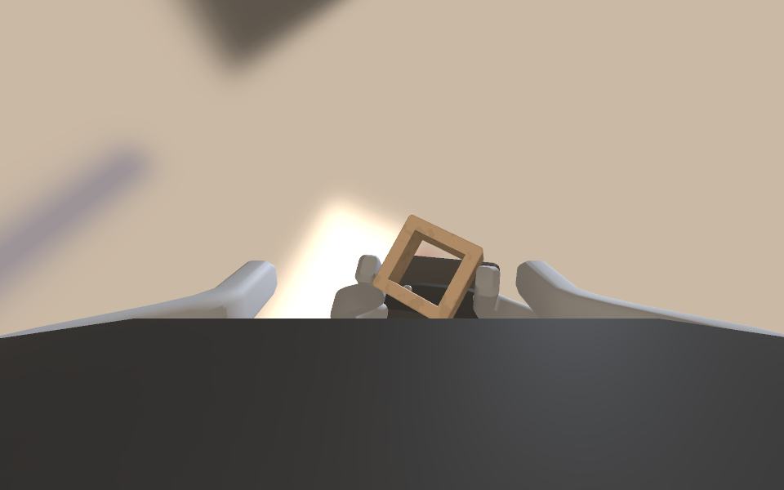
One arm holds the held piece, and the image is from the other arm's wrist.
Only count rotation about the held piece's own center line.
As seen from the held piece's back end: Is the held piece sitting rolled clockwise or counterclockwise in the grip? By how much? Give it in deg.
counterclockwise, 22°
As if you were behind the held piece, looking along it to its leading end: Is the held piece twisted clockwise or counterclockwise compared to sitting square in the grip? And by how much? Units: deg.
counterclockwise, 22°
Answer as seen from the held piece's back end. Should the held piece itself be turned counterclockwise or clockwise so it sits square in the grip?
clockwise
